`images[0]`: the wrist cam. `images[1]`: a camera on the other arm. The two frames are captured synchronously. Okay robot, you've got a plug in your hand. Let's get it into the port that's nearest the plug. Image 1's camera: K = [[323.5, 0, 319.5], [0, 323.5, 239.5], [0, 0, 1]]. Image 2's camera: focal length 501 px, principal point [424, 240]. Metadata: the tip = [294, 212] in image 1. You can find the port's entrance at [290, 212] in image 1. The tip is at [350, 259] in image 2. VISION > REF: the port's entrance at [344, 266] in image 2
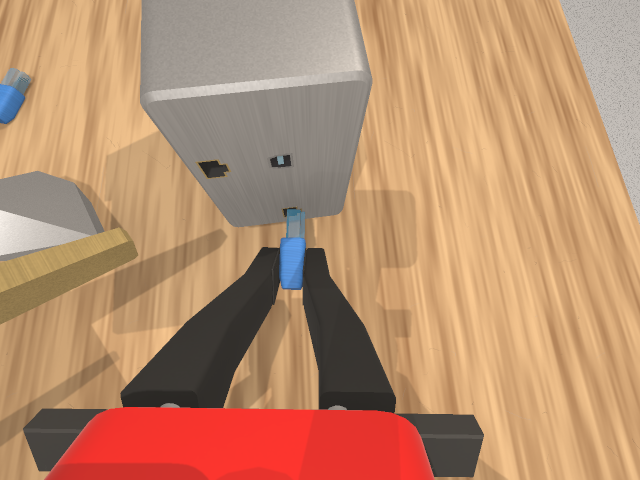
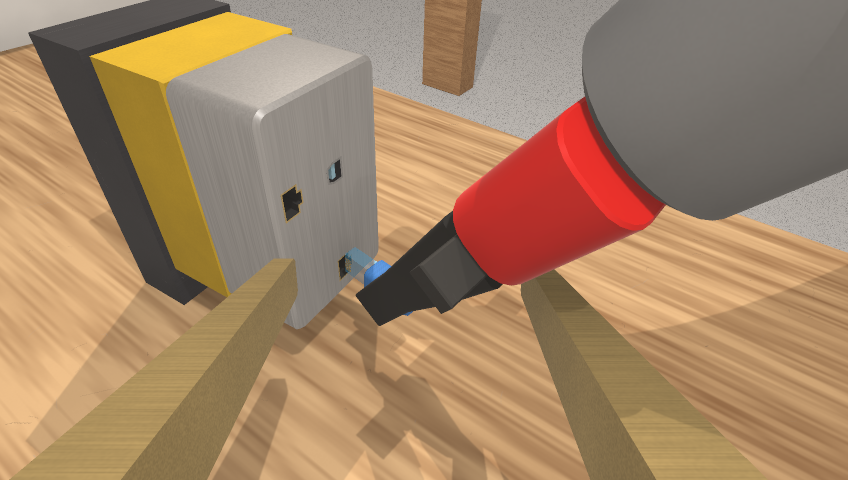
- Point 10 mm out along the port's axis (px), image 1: [292, 229]
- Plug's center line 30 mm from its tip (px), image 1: [292, 269]
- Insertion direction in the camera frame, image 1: [-0.14, -0.95, 0.28]
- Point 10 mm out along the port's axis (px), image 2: [361, 274]
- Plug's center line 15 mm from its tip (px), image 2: [373, 275]
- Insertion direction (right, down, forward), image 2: [-0.86, -0.36, 0.37]
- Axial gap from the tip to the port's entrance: 2.1 mm
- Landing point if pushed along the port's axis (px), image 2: [346, 257]
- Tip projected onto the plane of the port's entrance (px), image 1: [294, 209]
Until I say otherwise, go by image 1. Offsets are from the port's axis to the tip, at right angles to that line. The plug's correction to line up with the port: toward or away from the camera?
Away
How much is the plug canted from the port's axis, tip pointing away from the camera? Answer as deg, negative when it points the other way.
-3
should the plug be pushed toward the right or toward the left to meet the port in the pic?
toward the left
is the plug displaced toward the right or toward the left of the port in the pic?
toward the right
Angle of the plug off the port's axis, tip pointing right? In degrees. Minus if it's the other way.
9
